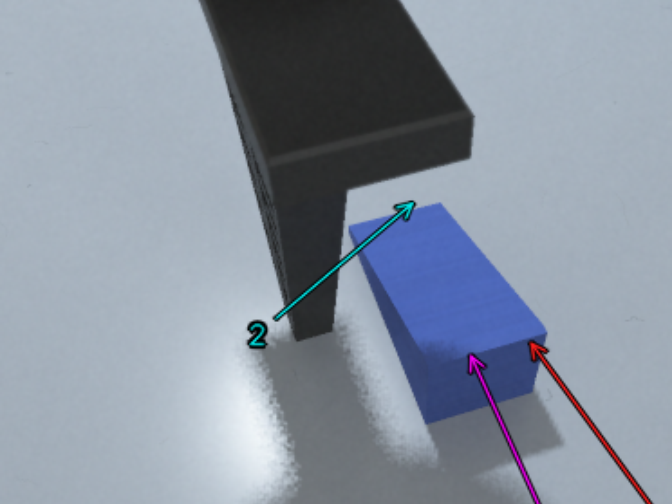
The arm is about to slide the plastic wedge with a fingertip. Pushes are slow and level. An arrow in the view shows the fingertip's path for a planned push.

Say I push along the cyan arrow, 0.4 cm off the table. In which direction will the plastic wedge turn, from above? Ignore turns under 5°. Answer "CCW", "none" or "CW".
CW
